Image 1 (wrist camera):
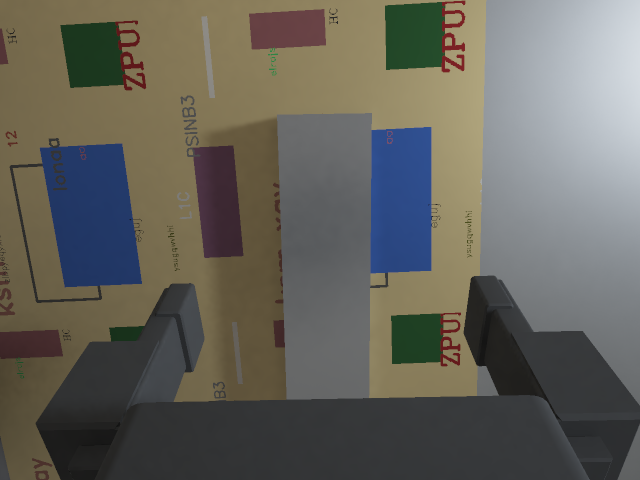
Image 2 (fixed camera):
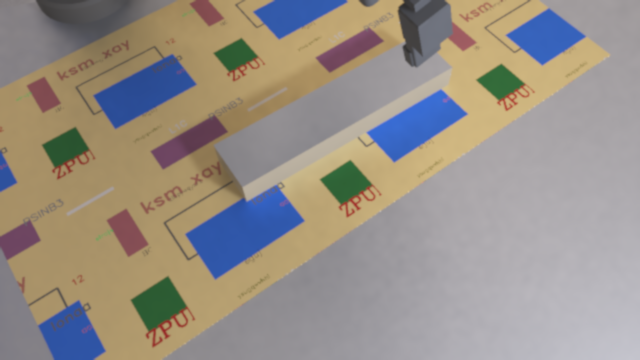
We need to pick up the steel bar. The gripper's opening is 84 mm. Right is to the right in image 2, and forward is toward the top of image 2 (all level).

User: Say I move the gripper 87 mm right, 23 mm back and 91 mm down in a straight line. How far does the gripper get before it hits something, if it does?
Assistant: About 110 mm
